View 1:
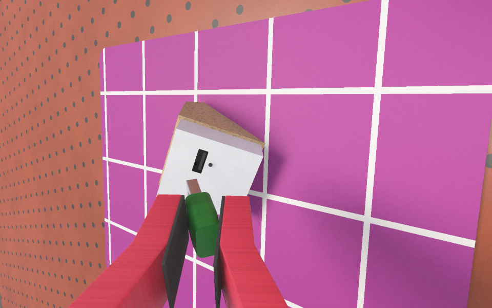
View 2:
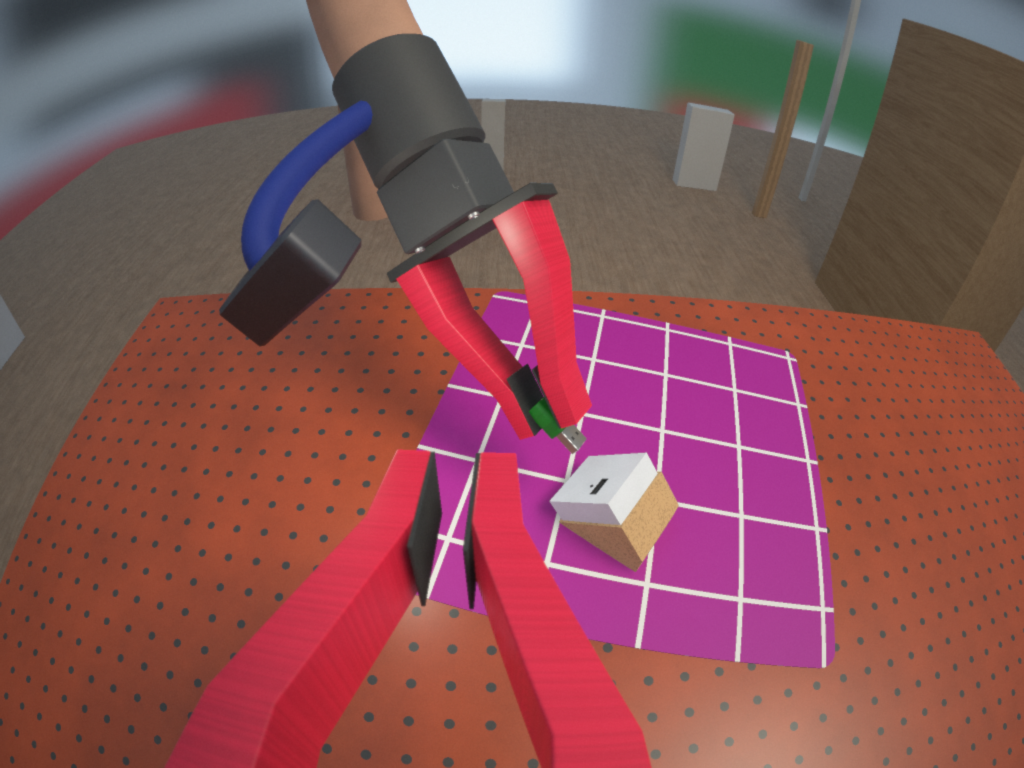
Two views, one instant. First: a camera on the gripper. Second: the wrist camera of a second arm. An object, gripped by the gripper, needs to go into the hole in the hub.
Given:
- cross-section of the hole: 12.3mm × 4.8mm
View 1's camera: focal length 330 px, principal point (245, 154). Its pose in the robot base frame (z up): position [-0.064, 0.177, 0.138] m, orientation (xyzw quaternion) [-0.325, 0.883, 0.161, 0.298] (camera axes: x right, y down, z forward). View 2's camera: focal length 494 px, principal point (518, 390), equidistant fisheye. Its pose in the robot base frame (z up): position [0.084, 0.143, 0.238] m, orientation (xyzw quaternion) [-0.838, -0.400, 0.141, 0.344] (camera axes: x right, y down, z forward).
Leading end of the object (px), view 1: (192, 190)
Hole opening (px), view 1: (200, 161)
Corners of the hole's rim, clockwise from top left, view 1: (198, 148), (208, 151), (201, 173), (191, 170)
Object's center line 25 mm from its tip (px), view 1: (205, 232)
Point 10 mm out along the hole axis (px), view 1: (197, 171)
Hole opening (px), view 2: (599, 486)
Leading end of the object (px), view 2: (579, 446)
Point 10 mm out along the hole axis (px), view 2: (589, 471)
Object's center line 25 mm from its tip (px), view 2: (545, 408)
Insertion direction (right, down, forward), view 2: [0.52, 0.82, 0.24]
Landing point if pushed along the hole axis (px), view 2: (601, 483)
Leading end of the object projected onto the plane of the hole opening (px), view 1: (198, 165)
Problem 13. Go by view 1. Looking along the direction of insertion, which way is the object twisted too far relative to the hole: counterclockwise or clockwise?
counterclockwise
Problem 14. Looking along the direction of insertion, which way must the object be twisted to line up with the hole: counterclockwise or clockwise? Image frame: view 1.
clockwise
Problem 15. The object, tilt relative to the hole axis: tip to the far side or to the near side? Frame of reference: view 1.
Near side
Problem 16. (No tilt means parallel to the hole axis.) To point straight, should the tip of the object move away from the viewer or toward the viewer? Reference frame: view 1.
away
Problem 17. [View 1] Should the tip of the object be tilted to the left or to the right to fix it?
The tip should be tilted to the right.
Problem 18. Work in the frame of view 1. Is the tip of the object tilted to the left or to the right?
The tip is tilted to the left.
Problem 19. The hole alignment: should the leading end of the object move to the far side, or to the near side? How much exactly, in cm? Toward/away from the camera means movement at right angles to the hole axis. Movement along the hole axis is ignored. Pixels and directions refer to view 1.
Near side, 0.23 cm
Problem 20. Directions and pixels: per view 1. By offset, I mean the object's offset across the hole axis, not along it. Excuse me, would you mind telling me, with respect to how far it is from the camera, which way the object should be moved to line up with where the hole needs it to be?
Nearer the camera
